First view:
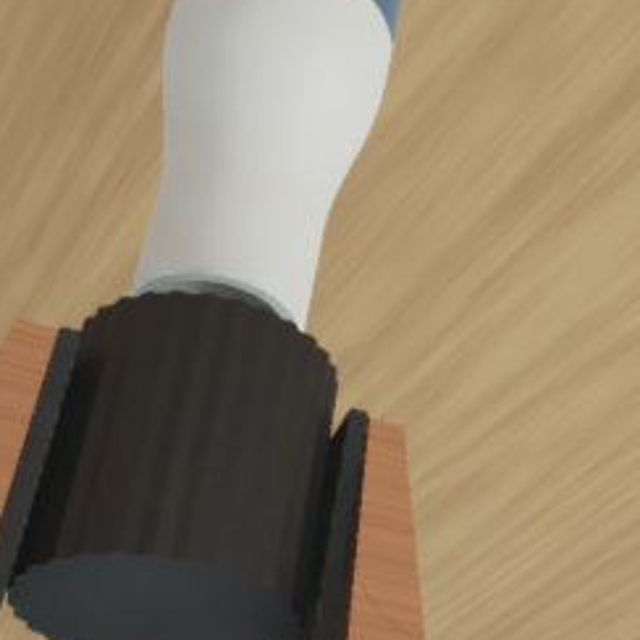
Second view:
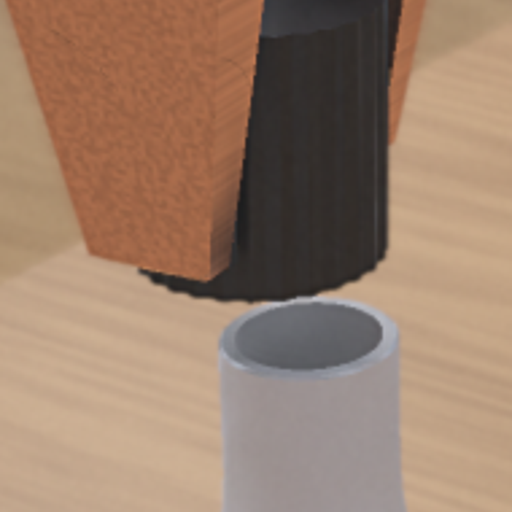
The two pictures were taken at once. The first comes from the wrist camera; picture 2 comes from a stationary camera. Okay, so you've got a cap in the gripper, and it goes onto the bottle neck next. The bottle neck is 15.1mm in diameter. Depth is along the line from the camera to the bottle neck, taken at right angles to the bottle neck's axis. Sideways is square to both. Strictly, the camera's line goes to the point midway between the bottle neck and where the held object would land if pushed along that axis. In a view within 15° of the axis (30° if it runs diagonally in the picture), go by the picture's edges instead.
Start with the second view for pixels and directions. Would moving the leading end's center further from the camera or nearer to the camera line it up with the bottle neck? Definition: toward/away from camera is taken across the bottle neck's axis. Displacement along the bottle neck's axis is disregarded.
Nearer
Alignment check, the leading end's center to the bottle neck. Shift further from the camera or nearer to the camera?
Nearer
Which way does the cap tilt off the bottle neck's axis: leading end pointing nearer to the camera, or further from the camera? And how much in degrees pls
Nearer, 1°
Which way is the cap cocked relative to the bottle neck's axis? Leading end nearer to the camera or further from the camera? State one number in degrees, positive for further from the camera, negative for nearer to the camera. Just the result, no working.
-1
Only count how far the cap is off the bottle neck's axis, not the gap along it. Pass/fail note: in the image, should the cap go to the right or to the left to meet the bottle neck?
To the right
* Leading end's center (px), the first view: (209, 367)
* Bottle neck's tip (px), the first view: (215, 323)
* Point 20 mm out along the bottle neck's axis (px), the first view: (169, 519)
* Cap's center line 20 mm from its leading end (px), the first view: (165, 581)
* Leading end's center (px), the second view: (261, 248)
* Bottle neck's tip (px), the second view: (309, 335)
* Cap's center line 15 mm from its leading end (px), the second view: (257, 84)
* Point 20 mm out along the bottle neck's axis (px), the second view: (303, 120)
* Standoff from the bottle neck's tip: 7.4 mm
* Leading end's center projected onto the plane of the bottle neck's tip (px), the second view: (264, 326)
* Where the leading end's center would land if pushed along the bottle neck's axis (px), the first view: (226, 297)
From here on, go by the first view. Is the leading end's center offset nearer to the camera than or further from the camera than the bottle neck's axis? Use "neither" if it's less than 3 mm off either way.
Nearer
